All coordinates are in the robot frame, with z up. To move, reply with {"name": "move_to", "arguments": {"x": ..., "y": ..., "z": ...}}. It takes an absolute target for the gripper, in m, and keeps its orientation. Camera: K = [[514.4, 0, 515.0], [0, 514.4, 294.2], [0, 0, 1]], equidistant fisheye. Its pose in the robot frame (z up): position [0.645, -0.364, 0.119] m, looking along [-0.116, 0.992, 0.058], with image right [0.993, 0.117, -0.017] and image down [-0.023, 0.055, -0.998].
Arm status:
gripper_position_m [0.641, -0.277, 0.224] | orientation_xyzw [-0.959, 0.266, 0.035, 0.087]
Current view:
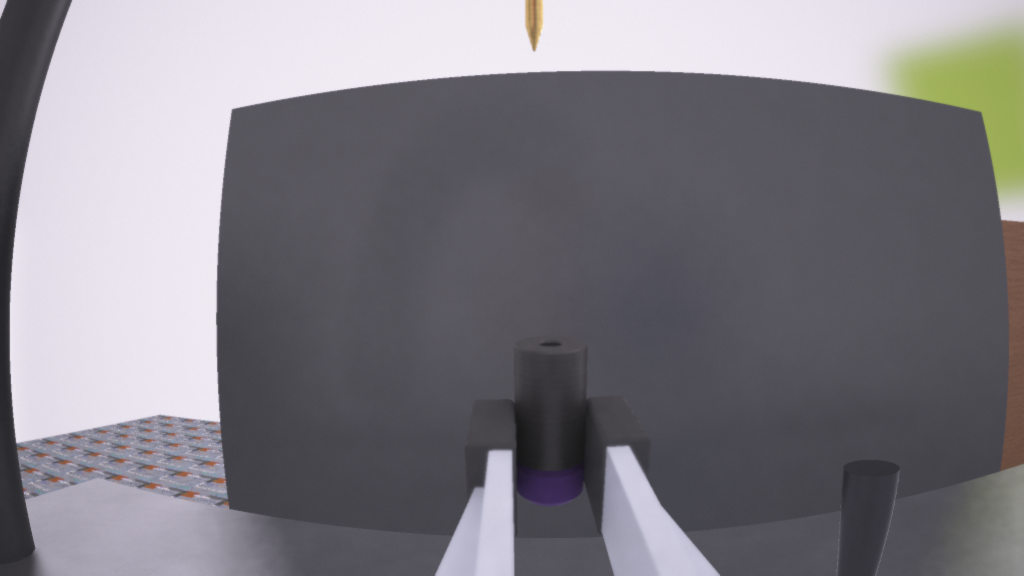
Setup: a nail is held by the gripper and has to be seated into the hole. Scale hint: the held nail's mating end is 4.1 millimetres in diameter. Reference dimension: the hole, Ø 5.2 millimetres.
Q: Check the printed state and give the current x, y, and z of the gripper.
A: [0.641, -0.277, 0.224]

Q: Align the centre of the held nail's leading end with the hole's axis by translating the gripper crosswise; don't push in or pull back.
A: {"name": "move_to", "arguments": {"x": 0.644, "y": -0.277, "z": 0.224}}
